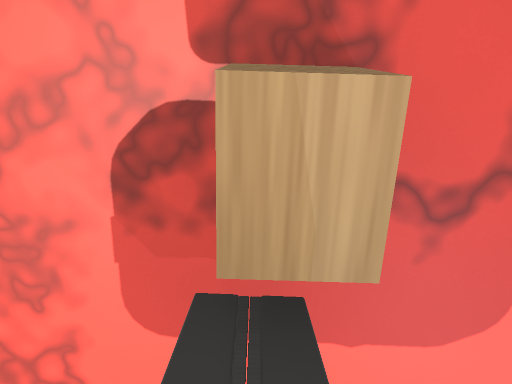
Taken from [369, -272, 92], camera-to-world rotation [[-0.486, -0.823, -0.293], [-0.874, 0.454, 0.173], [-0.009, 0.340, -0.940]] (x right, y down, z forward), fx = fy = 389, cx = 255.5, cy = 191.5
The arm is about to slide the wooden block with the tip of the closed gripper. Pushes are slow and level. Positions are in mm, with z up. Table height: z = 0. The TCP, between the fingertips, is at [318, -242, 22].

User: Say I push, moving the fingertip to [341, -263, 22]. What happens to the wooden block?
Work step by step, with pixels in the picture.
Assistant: The push goes from [248, 334] to [287, 209].
In the picture, it goes mostly up.
The center of mass is at [295, 158]. Projected to the push's height, it's at [297, 165].
The push's line passes through the center of mass.
Pushing up, through the center of mass, slides it with almost no turn.
Answer: It slides along with almost no turn.

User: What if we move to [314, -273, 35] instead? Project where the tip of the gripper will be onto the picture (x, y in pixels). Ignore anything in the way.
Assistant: [410, 333]
